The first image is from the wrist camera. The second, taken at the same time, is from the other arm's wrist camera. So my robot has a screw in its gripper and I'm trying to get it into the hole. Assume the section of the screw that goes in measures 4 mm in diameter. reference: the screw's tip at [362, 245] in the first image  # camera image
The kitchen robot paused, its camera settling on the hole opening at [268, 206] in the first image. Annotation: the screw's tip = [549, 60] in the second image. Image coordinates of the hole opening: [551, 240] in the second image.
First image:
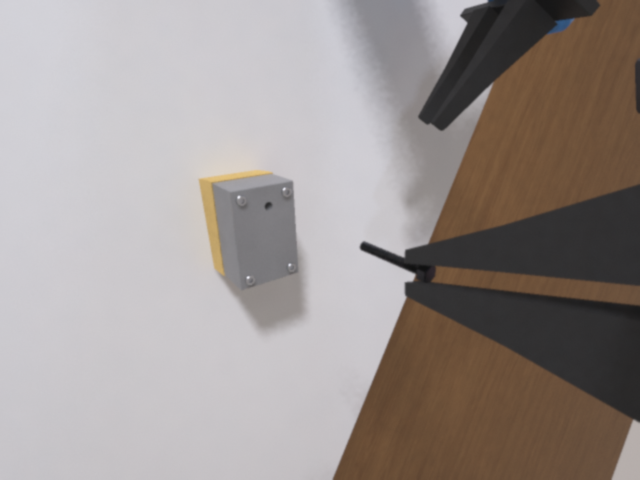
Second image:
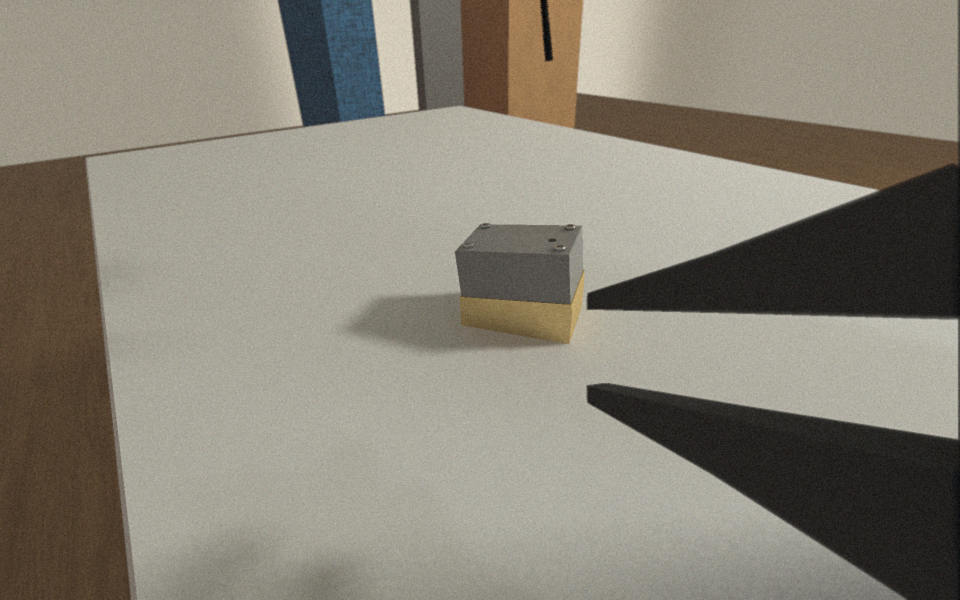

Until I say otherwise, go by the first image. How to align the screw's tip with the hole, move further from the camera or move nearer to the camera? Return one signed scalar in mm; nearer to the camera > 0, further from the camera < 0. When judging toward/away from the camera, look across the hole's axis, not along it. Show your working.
The first image: tip at [362, 245], hole at [268, 206]
The second image: tip at [549, 60], hole at [551, 240]
Let g be the gap along the axis, d the offset away from the first image's camera, and s the offset downward in the first image
s ≈ -1.9 mm
In the first image it looks 39.2 mm out along the axis: 0.5 g + 0.87 d + 0.01 s = 39.2
In the second image it looks 74.5 mm out along the axis: 0.93 g - 0.26 d + 0.27 s = 74.5
Solving: g = 80.4 mm, d = -1.1 mm
Answer: -1.1
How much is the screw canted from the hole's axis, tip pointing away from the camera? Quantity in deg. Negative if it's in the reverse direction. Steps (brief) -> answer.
Tip at [362, 245]
30 mm back along its center line: [427, 273]
If it were straight, that would be at [422, 272]
The difference has a component of 5.3 px further from the camera
At about 1.82 px/mm, that's 5.3 / 1.82 = 2.9 mm
Its back end leans asin(2.9 / 30) = 6° that way, so its tip points nearer to the camera
Answer: -6
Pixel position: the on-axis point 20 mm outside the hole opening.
[286, 214]
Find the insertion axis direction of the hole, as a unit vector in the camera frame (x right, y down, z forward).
[-0.56, -0.27, 0.78]
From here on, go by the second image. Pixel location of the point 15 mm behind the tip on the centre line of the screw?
[545, 19]
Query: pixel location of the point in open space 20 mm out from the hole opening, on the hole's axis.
[550, 201]
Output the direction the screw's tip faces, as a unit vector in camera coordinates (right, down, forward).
[0.18, 0.82, 0.54]
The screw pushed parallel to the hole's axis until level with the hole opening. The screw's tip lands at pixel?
[556, 240]
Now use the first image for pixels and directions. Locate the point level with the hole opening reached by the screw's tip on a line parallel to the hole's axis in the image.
[268, 202]
